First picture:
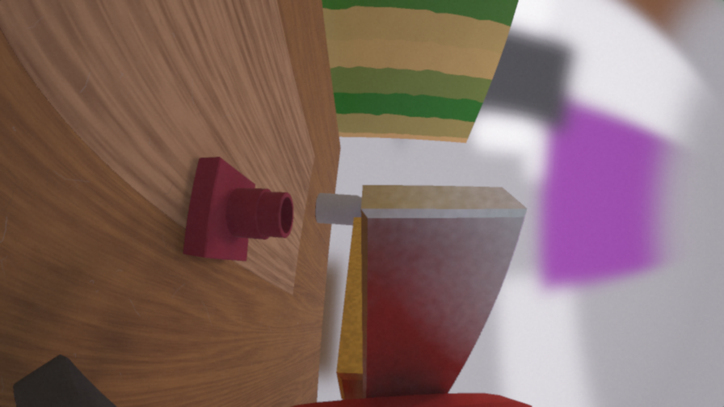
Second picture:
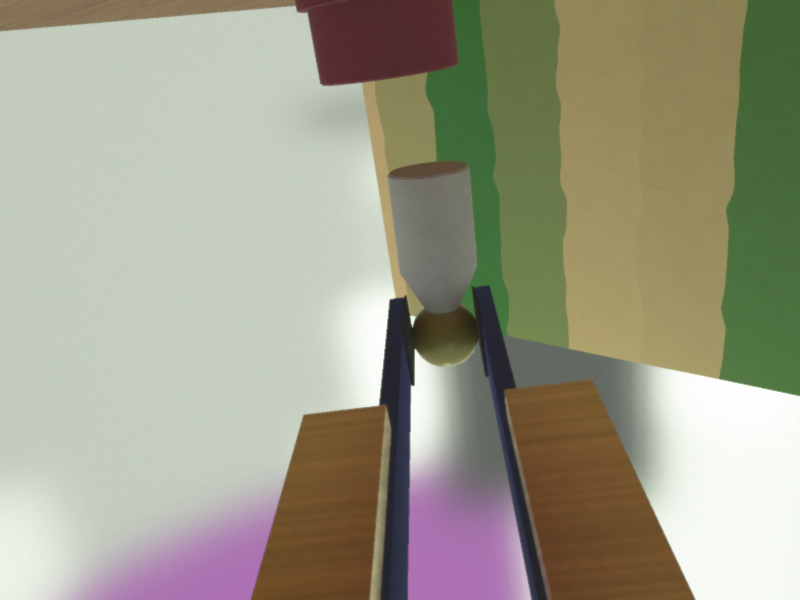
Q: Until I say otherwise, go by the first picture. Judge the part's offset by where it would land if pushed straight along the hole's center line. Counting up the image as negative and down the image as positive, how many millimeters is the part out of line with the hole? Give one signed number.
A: -5.3 mm

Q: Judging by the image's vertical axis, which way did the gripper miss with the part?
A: Up

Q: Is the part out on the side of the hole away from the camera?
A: No

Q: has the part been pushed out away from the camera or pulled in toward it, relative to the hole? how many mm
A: pulled in toward the camera, 1.6 mm

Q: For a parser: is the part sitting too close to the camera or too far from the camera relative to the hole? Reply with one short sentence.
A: It is too close to the camera.

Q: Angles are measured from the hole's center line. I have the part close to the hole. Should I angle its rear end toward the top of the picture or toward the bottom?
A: Top

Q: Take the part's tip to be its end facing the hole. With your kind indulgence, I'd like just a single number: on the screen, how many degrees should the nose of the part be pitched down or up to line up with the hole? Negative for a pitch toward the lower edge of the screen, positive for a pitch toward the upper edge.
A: -2°
